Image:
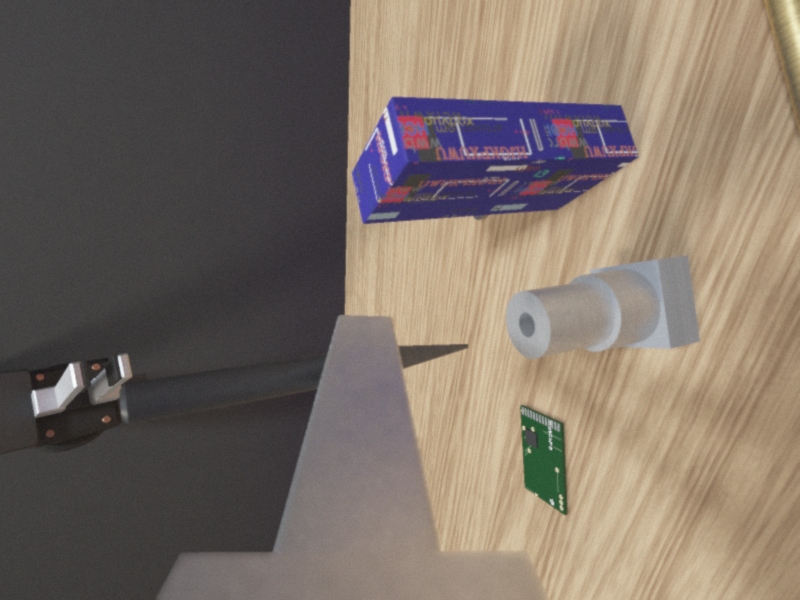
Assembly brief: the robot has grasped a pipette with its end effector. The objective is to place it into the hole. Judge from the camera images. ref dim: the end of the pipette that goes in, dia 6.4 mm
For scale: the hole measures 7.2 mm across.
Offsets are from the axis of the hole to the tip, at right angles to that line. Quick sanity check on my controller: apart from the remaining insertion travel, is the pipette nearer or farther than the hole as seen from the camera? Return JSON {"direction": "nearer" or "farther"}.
{"direction": "farther"}
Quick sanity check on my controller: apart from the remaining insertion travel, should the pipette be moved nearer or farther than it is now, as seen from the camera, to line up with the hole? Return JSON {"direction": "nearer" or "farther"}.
{"direction": "nearer"}
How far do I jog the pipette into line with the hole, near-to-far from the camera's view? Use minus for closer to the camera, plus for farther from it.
-1.8 mm
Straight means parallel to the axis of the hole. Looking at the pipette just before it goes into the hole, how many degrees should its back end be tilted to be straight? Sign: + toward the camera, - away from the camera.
-6°
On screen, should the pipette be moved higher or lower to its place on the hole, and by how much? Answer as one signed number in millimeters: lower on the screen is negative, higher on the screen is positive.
+2.6 mm
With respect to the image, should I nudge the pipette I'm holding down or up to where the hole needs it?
up
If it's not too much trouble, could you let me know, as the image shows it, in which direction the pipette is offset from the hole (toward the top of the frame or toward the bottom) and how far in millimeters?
Toward the bottom of the frame, 2.6 mm
